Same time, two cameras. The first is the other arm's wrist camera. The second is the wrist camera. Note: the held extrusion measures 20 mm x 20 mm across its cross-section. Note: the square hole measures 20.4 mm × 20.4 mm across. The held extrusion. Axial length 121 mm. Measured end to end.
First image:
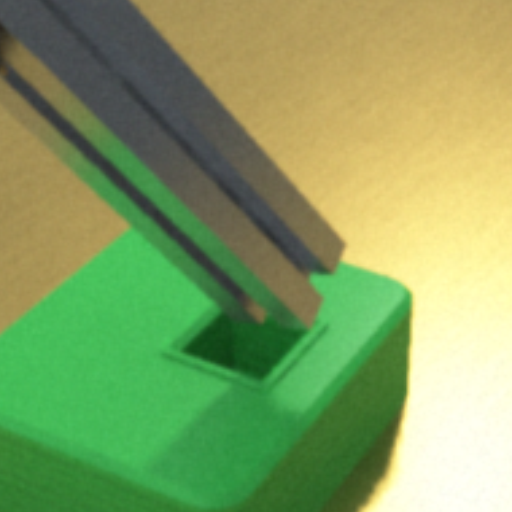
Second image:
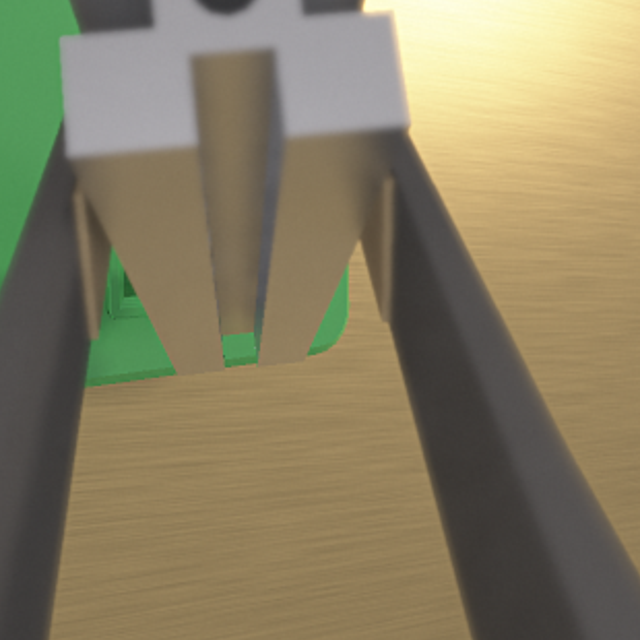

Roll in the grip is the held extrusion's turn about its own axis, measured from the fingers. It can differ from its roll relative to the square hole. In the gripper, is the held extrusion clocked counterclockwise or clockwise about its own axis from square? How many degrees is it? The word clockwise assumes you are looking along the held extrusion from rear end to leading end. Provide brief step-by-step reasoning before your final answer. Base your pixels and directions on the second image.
Across its leading end, its midline runs from [172, 313] to [296, 300]
Square in the fingers, that would run from [172, 310] to [296, 303]
So it's rolled about 3° counterclockwise
=> 3 degrees counterclockwise
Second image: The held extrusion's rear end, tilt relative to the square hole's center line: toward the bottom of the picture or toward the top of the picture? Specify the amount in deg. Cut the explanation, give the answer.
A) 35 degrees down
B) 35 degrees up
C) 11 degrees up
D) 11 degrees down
C
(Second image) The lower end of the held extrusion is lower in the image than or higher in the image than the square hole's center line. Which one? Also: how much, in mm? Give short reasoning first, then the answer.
Leading end at [235, 307], square hole at [181, 234]
Gap along the axis ≈ 16.7 mm
Pushed straight in, it lands at [186, 296]
Its miss has a component of 60.7 px toward the bottom of the picture
Scale that way ≈ 5.8 px/mm
Offset = 60.7 / 5.8 = 10.5 mm
=> 10.5 mm lower
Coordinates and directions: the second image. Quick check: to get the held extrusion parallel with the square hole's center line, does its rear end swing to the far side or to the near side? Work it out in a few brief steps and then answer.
Leading end at [235, 307]
50 mm back along its center line: [232, 239]
If it were straight, that would be at [433, 349]
The difference has a component of 175.0 px to the near side
At about 6.64 px/mm, that's 175.0 / 6.64 = 26.4 mm
Its rear end leans asin(26.4 / 50) = 32° that way, so its leading end points to the far side
=> Far side
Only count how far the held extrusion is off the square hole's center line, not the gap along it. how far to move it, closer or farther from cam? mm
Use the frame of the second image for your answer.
closer, 3.2 mm
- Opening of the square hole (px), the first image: [245, 334]
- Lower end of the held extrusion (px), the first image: [290, 283]
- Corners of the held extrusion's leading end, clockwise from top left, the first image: [270, 239], [347, 244], [310, 330], [234, 321]
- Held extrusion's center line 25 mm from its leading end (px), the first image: [223, 214]
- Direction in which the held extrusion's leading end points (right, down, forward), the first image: [0.48, 0.48, 0.73]
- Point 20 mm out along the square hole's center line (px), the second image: [239, 241]
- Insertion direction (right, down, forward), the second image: [-0.57, -0.02, 0.82]
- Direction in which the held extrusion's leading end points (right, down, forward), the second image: [-0.07, 0.26, 0.96]
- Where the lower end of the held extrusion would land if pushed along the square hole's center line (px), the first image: [291, 347]
